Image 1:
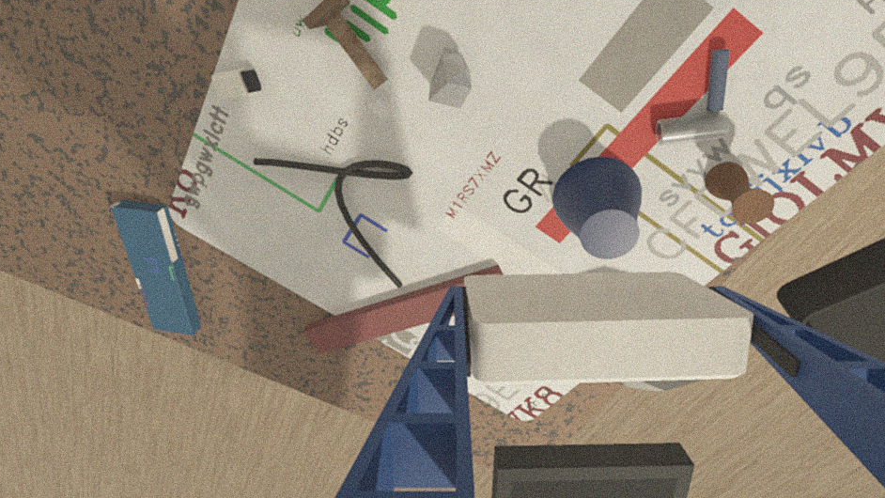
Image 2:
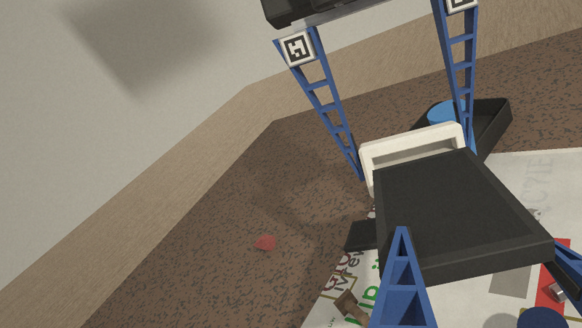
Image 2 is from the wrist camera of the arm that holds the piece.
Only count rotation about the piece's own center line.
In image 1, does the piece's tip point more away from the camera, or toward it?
Toward
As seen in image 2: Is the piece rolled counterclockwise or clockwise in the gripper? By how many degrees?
16.4 deg counterclockwise
